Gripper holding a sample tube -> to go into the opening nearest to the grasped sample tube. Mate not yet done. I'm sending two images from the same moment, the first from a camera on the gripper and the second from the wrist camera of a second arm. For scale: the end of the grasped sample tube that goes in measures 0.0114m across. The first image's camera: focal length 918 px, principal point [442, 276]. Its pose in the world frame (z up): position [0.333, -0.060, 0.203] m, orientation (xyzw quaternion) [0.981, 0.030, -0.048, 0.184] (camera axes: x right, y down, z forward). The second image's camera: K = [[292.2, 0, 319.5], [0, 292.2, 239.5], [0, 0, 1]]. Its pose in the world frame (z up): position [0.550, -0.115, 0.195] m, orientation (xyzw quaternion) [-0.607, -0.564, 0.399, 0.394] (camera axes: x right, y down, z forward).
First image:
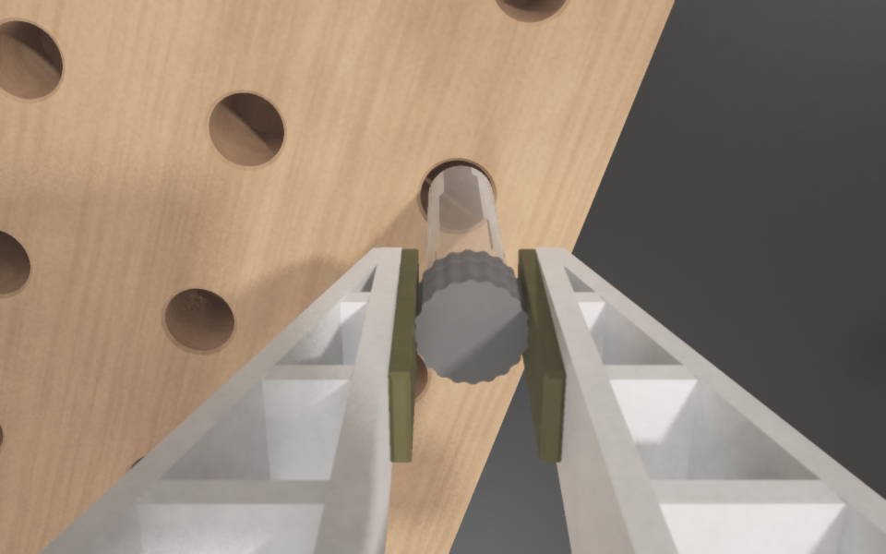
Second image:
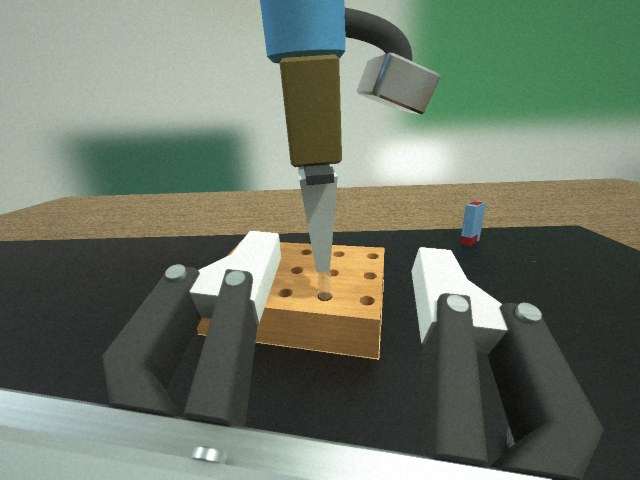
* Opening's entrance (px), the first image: [456, 196]
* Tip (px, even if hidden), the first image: [460, 195]
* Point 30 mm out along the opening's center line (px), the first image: [459, 261]
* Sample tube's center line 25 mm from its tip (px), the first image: [464, 247]
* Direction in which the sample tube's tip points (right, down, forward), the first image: [-0.01, -0.39, 0.92]
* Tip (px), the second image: [325, 296]
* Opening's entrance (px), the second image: [324, 296]
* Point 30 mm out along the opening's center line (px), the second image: [323, 268]
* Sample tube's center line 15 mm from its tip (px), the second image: [324, 283]
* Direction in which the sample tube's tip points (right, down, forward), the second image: [0.06, 0.88, 0.48]
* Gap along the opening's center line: 0 mm
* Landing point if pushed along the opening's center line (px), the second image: [325, 296]
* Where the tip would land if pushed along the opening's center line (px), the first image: [460, 195]
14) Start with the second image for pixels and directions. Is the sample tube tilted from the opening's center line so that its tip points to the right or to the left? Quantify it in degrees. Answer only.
0 deg
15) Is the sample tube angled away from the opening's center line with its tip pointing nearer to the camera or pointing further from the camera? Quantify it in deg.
0 deg
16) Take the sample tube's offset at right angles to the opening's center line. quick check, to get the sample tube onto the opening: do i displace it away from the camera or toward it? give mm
away from the camera, 1 mm
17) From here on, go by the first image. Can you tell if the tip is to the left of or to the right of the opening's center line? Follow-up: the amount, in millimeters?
1 mm right
